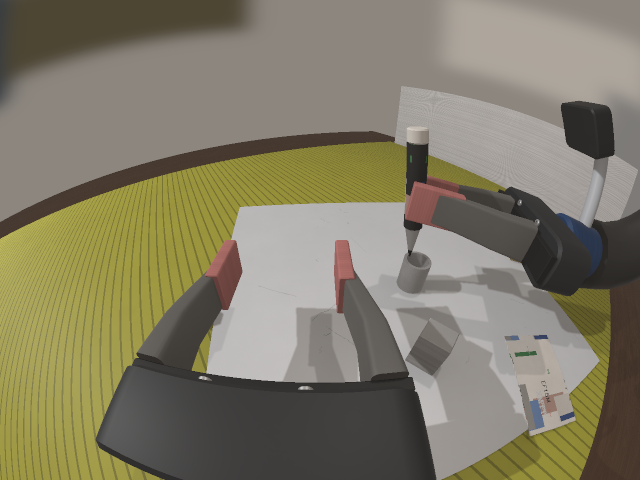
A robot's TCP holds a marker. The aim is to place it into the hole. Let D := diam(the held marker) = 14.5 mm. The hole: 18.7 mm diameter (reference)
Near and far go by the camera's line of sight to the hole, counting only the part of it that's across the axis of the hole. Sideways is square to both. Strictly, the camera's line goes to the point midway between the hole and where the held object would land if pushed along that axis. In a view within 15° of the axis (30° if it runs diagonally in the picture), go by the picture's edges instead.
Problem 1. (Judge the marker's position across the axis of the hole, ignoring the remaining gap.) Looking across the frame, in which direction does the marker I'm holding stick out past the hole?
To the left.
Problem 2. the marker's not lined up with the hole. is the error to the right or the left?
to the left
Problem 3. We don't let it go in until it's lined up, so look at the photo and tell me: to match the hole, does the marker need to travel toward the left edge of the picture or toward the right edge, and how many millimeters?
Toward the right edge, 7.7 mm
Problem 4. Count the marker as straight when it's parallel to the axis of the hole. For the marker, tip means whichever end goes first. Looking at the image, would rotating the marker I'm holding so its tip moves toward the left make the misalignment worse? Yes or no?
No
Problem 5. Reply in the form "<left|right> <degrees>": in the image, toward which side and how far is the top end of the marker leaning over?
left 8
